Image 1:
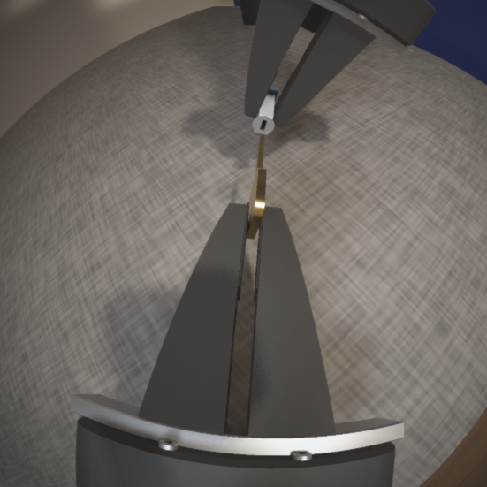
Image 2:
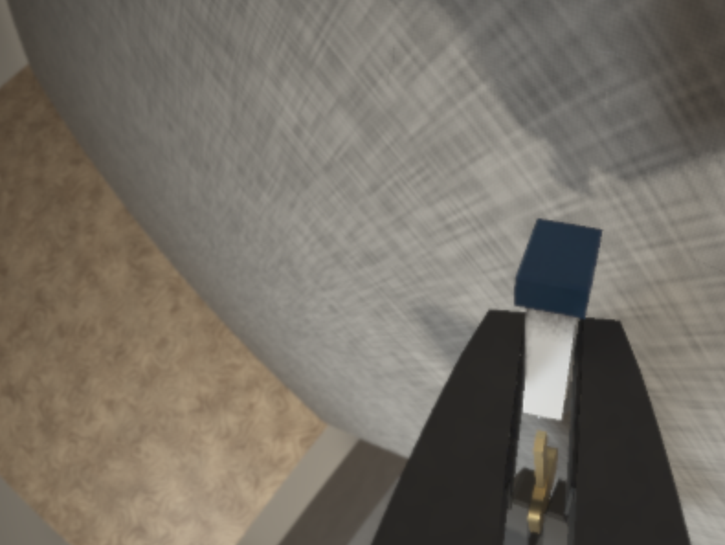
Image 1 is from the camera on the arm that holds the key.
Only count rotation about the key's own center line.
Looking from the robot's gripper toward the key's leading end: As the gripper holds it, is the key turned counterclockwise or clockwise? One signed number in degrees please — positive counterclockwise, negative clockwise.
-7

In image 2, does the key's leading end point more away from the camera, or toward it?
toward
